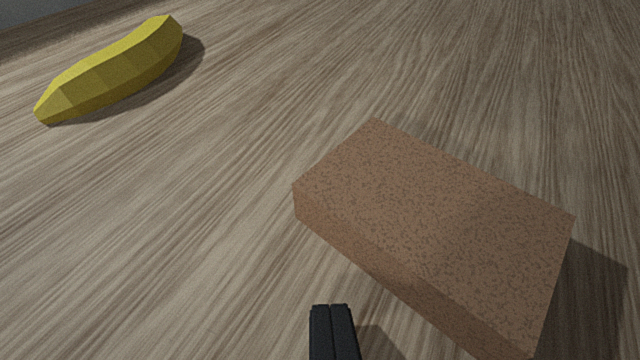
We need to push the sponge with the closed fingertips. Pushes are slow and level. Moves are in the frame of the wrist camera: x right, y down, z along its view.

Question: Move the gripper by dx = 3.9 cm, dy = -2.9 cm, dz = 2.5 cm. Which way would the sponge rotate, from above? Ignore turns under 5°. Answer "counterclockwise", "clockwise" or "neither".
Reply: neither

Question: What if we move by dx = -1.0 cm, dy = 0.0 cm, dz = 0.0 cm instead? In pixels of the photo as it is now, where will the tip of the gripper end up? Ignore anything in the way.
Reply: [303, 316]

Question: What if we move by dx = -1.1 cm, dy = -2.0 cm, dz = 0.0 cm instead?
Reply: [301, 266]
